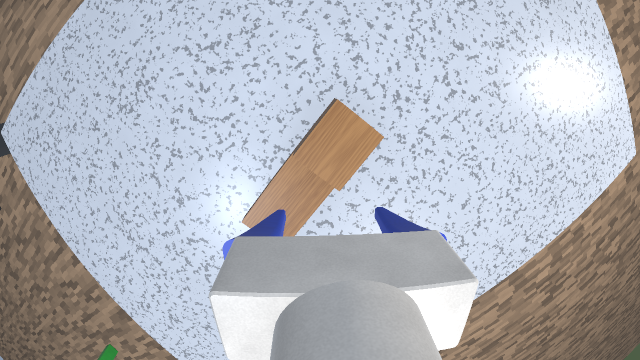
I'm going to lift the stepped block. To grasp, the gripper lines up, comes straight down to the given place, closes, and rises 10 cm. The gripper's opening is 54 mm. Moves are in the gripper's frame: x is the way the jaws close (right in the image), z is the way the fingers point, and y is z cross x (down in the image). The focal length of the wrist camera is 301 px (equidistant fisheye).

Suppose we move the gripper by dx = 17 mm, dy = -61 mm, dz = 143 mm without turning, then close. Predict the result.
It slips out as the fingers close.

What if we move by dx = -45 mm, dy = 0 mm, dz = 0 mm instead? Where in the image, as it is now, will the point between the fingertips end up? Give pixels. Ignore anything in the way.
(255, 215)

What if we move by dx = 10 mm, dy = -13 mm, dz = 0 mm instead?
(346, 194)

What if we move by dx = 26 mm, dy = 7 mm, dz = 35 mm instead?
(363, 202)

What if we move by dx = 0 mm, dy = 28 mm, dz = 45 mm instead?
(327, 223)

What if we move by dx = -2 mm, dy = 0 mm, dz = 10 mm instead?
(326, 208)

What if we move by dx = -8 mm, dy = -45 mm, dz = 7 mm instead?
(316, 138)

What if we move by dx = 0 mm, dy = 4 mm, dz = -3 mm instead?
(330, 222)

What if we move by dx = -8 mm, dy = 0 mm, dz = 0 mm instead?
(317, 214)
